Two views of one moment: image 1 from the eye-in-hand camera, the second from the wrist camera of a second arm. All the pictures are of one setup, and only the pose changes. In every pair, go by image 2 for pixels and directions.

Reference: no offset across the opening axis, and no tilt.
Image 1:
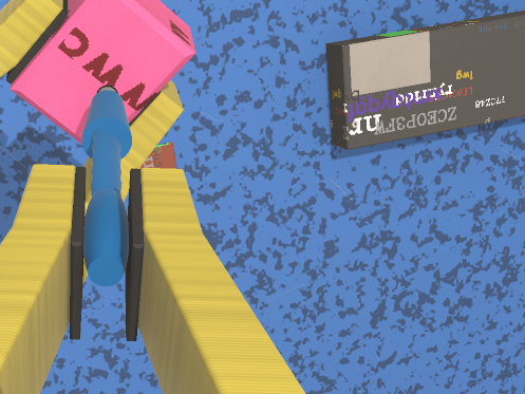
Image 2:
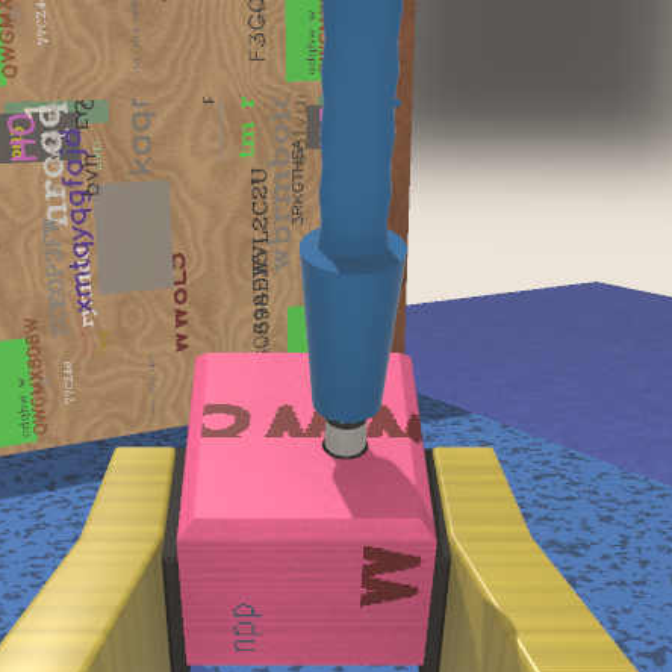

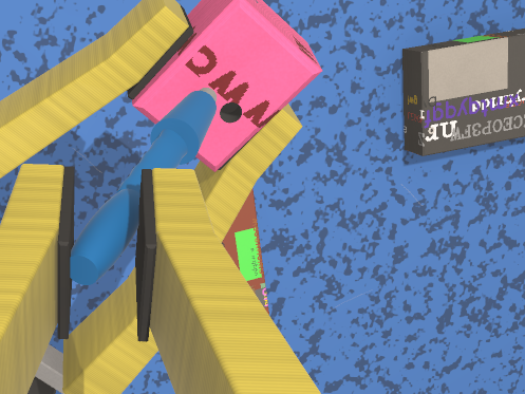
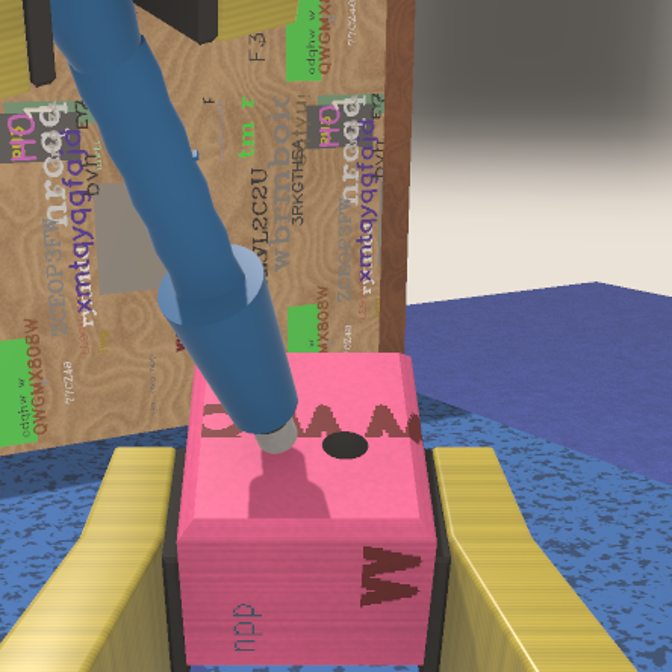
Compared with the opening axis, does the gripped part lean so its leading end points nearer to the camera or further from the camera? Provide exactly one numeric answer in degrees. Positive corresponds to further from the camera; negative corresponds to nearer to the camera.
15

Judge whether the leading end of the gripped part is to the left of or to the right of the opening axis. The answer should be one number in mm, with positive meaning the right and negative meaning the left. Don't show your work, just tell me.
-8.1

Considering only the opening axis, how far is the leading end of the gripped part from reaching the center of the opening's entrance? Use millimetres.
1.4 mm

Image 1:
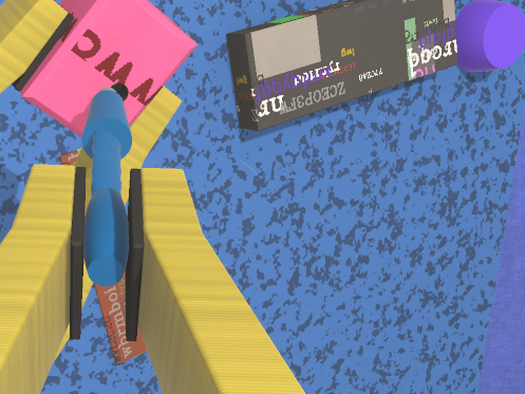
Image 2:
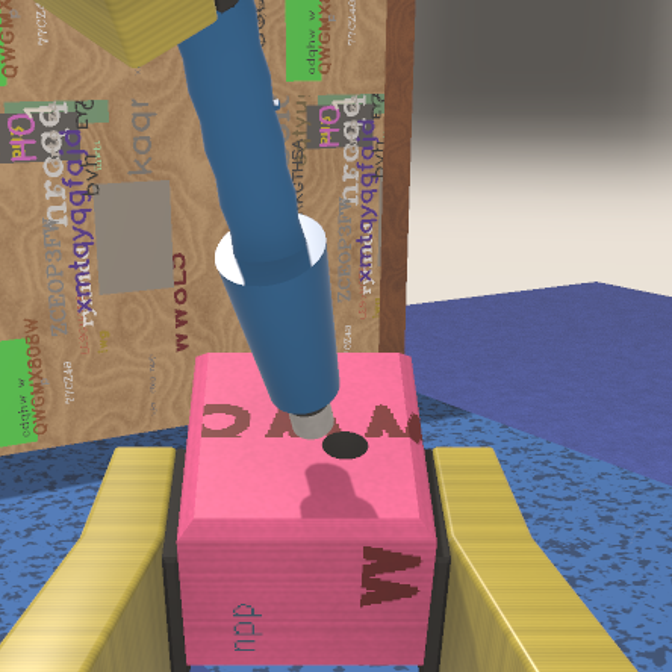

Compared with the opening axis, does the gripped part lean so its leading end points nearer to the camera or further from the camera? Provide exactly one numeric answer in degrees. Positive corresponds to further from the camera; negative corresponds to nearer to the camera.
11

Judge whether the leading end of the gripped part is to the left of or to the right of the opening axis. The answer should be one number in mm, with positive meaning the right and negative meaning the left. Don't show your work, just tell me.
-3.8

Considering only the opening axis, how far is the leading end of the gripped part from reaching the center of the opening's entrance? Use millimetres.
4.2 mm
